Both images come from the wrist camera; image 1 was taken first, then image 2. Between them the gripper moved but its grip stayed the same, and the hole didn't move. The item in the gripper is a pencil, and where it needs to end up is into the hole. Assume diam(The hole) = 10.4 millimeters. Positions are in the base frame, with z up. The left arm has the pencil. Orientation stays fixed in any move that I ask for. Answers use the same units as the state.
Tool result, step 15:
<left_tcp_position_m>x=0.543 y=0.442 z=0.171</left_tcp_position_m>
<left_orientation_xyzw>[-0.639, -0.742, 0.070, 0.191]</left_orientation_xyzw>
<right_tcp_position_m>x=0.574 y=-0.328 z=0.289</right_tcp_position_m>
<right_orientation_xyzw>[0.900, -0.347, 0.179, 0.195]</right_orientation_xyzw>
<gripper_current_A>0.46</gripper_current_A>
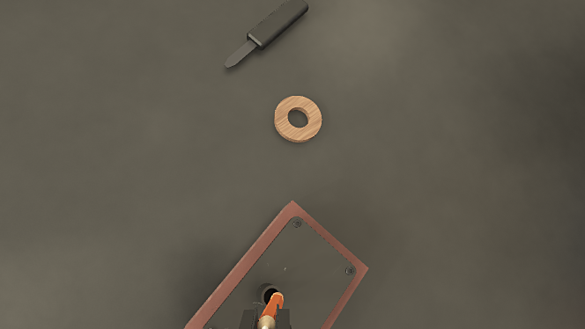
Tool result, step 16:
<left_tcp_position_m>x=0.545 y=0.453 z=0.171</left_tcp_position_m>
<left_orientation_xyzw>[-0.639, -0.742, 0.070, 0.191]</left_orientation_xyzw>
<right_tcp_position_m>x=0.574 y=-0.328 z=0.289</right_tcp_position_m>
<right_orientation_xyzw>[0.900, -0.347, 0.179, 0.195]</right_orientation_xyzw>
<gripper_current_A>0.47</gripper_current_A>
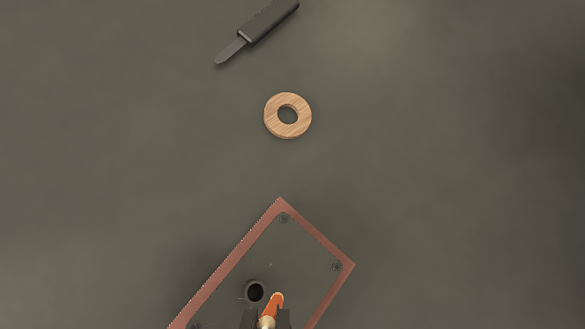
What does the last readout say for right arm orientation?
[0.900, -0.347, 0.179, 0.195]

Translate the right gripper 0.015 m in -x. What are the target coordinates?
x=0.559 y=-0.328 z=0.289
